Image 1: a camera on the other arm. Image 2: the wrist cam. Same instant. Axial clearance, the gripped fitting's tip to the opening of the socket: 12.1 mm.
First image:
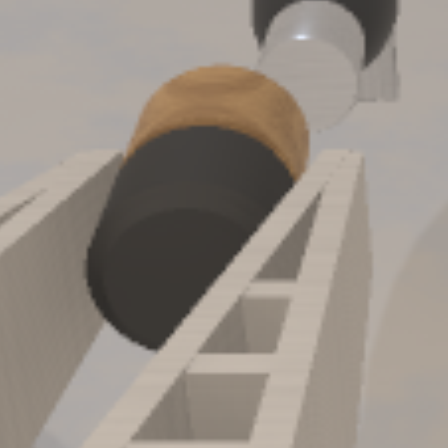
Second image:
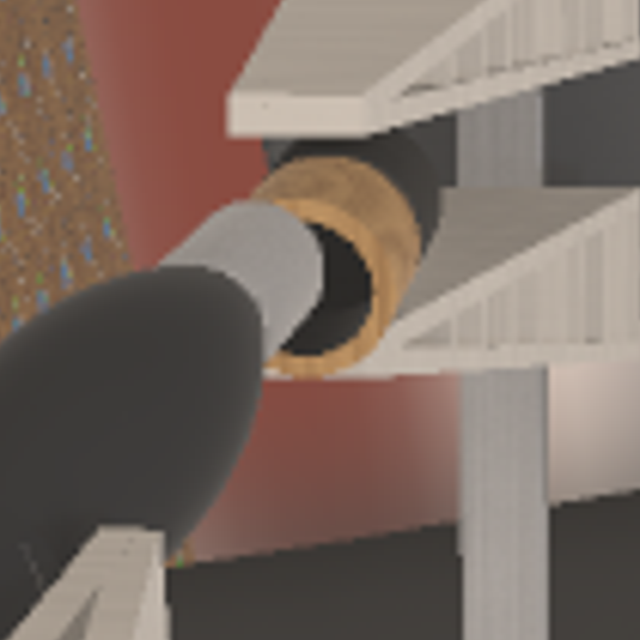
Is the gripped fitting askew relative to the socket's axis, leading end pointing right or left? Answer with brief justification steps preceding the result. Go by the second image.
Leading end at [259, 264]
30 mm back along its center line: [106, 427]
If it were straight, that would be at [146, 428]
The difference has a component of 41.0 px left
At about 17.44 px/mm, that's 41.0 / 17.44 = 2.4 mm
Its back end leans asin(2.4 / 30) = 5° that way, so its leading end points right
Final answer: right

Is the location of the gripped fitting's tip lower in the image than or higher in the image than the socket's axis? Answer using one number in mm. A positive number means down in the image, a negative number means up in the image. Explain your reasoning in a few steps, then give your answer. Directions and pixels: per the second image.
Leading end at [259, 264], socket at [301, 288]
Gap along the axis ≈ 12.1 mm
Pushed straight in, it lands at [295, 211]
Its miss has a component of 77.1 px up in the image
Scale that way ≈ 13.15 px/mm
Offset = 77.1 / 13.15 = 5.9 mm
Final answer: -5.9

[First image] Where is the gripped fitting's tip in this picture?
[306, 85]

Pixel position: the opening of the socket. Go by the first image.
[223, 143]

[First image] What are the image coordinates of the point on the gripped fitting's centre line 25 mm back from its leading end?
[322, 14]

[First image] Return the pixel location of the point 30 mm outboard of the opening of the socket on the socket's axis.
[255, 22]

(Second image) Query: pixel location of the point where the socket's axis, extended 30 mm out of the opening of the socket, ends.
[204, 444]

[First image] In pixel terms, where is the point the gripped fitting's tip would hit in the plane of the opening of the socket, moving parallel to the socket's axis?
[297, 138]

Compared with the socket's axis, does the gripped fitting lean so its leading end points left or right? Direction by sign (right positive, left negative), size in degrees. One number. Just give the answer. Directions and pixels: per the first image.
-1
